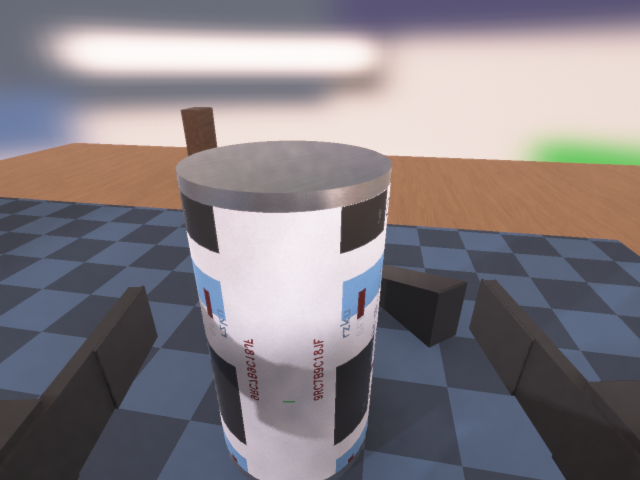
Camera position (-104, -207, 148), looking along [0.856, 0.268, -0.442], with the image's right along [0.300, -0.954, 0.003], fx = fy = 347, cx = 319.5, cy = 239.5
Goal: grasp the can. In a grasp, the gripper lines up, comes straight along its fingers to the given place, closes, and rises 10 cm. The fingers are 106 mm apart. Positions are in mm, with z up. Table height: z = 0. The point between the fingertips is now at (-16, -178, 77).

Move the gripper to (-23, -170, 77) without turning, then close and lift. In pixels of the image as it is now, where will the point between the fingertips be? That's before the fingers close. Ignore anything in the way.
(284, 318)

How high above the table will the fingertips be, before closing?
77 mm

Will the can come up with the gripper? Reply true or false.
false

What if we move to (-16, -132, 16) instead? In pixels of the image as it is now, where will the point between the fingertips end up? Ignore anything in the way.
(217, 401)

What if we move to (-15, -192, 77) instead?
(358, 314)

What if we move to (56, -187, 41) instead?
(372, 286)

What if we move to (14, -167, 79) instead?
(312, 257)
